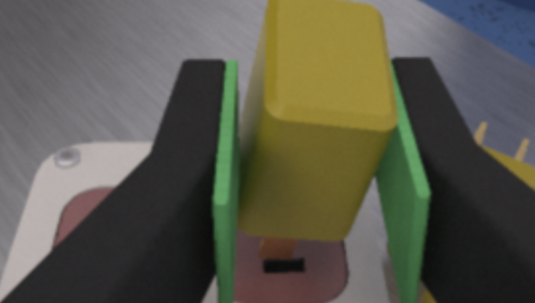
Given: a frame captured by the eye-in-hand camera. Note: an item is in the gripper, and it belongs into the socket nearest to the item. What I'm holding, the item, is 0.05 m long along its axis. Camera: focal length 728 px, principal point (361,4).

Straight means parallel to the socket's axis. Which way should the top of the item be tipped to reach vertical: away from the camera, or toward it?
away

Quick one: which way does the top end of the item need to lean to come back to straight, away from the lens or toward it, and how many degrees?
Away from the lens, 9°

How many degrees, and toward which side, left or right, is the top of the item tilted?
7 degrees, right

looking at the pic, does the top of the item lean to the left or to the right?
right

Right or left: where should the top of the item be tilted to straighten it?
left

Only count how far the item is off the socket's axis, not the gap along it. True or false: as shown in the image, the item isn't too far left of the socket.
False

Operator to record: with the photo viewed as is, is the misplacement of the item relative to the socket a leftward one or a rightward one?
Leftward
